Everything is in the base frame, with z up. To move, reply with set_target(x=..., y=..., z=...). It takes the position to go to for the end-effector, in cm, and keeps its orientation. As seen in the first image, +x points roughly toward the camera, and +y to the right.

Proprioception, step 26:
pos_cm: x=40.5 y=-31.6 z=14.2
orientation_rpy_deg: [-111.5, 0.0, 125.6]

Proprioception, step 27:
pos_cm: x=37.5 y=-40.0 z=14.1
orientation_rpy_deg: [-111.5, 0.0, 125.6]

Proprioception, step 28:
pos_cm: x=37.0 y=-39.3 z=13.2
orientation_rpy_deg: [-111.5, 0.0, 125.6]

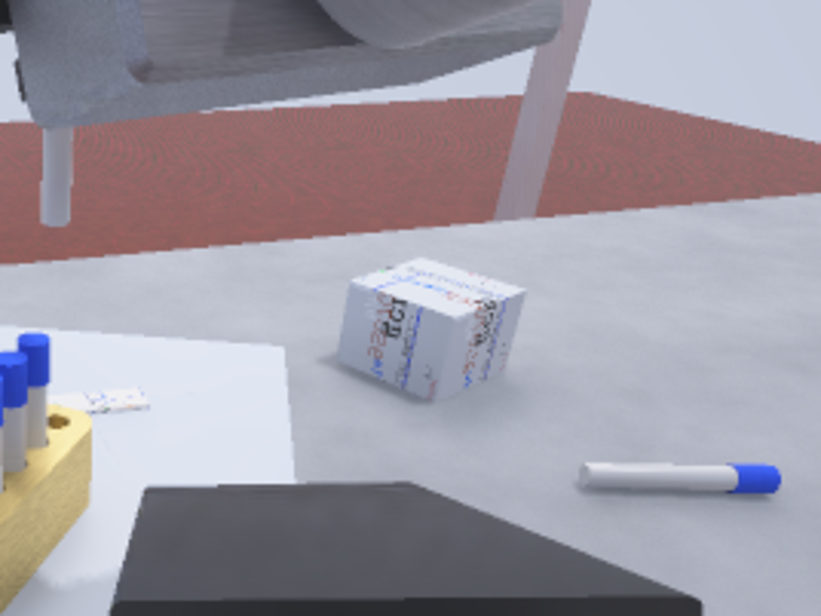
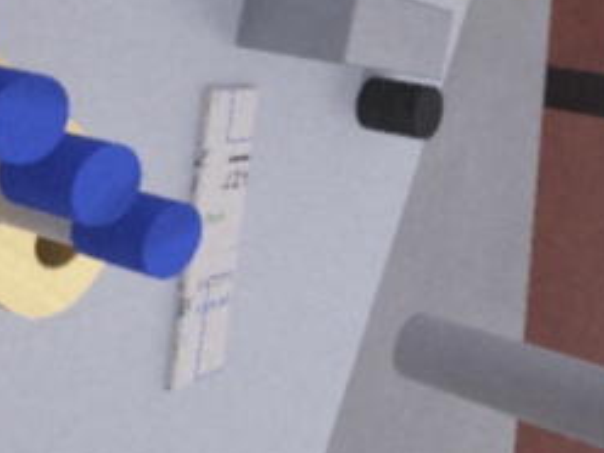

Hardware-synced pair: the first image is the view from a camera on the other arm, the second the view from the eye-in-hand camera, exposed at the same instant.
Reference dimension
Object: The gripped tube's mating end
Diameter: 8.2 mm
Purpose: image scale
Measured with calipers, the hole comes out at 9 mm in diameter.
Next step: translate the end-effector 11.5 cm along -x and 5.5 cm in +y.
set_target(x=25.5, y=-33.8, z=13.2)
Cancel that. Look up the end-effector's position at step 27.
x=37.5 y=-40.0 z=14.1
